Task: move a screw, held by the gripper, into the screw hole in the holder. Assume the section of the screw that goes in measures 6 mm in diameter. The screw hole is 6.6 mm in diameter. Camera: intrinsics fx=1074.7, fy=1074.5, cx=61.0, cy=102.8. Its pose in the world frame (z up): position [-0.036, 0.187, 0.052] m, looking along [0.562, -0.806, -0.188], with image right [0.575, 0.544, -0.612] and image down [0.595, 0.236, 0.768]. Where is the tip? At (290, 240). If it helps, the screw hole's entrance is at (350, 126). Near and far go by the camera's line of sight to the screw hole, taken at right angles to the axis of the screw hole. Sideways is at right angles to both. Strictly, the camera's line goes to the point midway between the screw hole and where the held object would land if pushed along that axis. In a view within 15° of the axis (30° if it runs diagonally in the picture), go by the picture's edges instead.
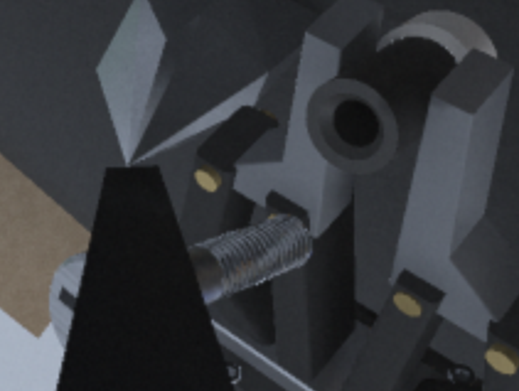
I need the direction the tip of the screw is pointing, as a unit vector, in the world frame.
[0.72, -0.20, -0.67]
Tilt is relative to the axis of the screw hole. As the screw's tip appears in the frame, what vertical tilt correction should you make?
Tip tilted up
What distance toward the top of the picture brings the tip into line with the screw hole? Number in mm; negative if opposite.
7
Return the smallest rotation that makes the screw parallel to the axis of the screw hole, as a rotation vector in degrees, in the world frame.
[-1, 10, -4]
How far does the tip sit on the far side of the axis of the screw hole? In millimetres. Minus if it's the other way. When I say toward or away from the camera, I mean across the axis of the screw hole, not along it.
-4
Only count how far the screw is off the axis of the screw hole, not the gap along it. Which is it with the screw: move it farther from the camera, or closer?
Move it farther from the camera, 4 mm.
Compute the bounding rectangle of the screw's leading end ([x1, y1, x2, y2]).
[268, 214, 313, 265]
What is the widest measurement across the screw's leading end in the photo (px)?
53
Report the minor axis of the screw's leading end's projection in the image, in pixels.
42
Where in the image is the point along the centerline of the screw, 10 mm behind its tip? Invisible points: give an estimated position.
(235, 261)
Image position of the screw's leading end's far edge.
(272, 251)
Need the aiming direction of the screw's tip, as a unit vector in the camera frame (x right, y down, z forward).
[0.71, -0.13, 0.69]
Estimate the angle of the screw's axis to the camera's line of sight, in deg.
37
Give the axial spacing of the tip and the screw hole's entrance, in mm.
27
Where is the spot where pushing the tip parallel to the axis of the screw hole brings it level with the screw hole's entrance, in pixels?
(402, 154)
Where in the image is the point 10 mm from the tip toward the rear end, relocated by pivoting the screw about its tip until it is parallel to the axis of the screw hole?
(239, 279)
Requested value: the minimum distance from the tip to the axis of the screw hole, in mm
8
